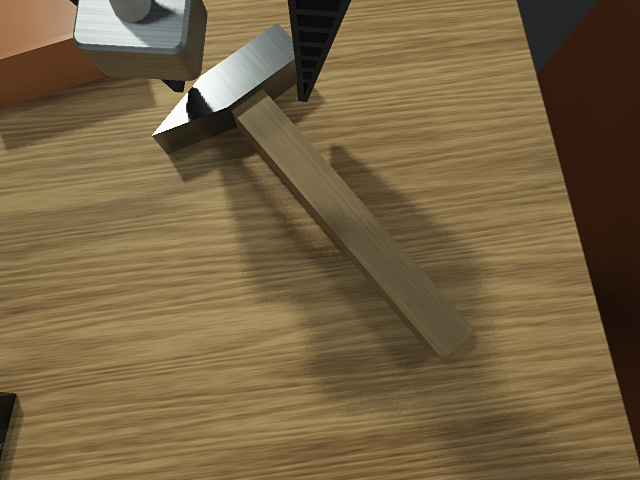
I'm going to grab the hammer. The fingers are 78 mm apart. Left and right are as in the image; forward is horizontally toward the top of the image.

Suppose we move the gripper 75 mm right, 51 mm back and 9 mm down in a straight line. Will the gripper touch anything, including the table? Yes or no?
No
